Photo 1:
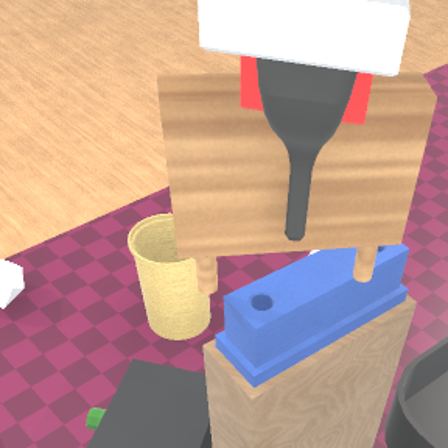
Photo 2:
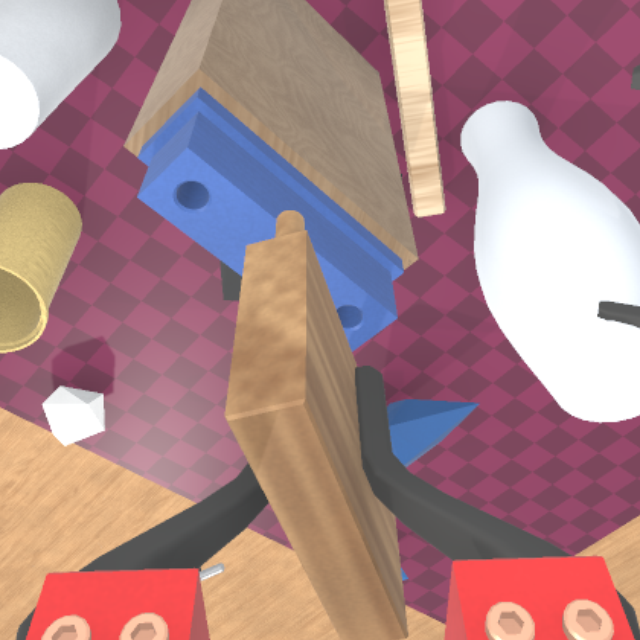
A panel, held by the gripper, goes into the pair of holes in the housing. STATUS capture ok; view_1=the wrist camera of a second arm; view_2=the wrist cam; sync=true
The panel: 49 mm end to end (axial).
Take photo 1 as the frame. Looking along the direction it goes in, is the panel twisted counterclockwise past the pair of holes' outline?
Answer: No.
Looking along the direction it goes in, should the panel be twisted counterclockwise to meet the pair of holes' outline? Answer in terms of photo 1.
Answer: Yes.
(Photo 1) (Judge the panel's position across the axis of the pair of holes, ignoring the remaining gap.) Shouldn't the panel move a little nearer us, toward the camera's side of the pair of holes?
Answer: No
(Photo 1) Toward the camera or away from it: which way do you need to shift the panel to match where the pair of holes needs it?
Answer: Away
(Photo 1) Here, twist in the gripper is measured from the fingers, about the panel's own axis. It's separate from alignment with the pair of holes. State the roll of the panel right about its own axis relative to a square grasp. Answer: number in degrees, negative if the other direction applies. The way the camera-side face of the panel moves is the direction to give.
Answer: 15
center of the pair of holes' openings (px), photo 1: (321, 271)
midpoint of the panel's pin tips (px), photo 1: (286, 283)
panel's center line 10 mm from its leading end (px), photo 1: (288, 251)
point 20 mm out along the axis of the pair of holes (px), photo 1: (329, 206)
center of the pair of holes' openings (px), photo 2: (274, 260)
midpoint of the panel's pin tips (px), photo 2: (322, 304)
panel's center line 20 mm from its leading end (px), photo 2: (324, 381)
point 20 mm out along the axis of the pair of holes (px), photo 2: (269, 333)
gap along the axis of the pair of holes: 2.4 mm
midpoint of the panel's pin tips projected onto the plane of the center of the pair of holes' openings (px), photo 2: (322, 296)
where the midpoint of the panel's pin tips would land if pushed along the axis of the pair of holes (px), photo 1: (286, 290)
